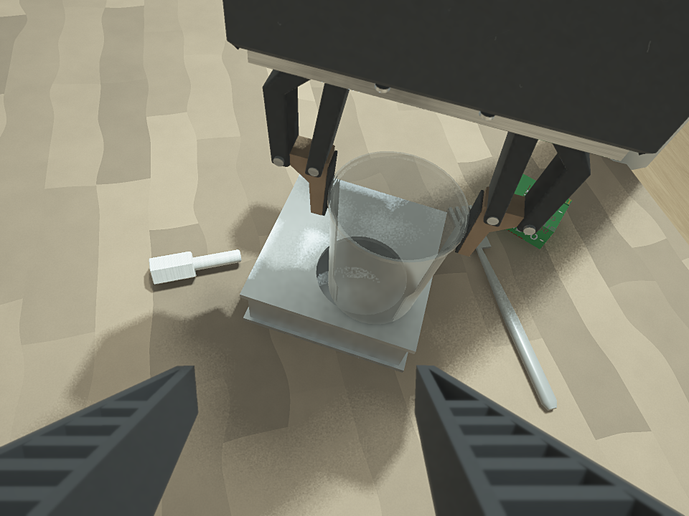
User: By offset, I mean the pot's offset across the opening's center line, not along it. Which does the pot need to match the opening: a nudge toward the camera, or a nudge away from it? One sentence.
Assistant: It needs a nudge away from the camera.

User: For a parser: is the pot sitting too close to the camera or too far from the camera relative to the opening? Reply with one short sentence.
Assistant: It is too close to the camera.

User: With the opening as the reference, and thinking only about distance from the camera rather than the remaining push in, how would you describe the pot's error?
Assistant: Closer to the camera than the target

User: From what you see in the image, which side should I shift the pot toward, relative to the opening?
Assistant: The left

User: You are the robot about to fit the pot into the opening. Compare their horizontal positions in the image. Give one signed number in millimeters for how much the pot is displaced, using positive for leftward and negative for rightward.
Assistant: -7.5 mm
